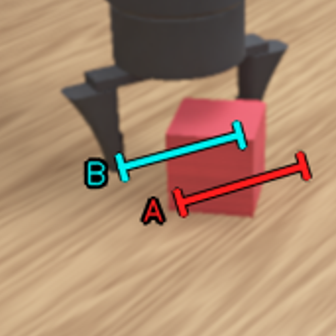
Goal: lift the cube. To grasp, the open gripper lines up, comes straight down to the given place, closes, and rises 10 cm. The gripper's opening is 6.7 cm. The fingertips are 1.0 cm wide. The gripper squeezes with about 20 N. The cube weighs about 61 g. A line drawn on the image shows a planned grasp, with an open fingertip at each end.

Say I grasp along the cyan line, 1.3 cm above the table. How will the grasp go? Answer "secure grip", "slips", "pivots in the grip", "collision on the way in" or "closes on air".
slips
